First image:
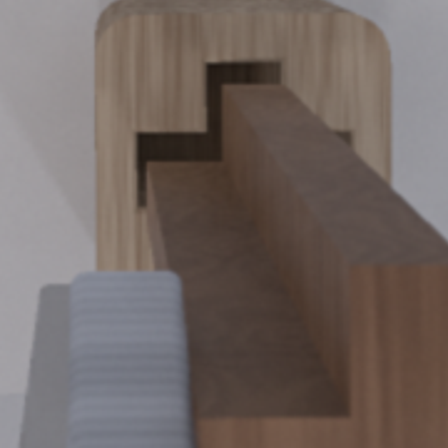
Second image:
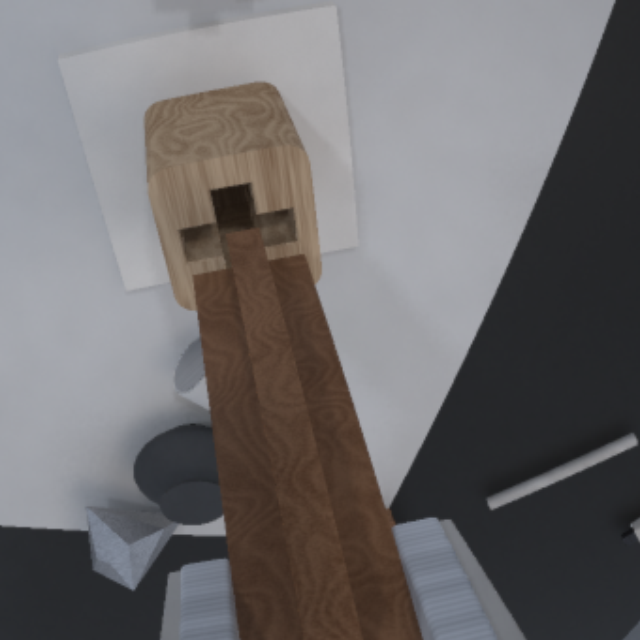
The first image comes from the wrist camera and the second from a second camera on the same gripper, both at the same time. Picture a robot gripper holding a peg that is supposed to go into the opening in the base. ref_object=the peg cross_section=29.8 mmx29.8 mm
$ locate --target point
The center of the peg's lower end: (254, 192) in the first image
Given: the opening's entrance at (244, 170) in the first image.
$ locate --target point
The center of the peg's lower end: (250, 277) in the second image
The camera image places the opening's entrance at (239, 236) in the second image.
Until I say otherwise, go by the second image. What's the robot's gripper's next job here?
It's lined up and straight, so guide it straight in.
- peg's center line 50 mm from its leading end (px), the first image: (299, 272)
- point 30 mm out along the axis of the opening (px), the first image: (265, 206)
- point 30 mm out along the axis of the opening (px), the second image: (254, 299)
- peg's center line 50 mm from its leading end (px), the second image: (281, 412)
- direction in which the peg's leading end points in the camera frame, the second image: [-0.09, -0.67, 0.74]
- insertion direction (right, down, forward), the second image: [-0.08, -0.67, 0.74]
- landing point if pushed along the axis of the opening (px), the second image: (241, 236)
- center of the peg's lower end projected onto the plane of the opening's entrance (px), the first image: (241, 168)

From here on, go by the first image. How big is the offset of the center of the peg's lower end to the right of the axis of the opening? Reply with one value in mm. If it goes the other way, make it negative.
-0.5
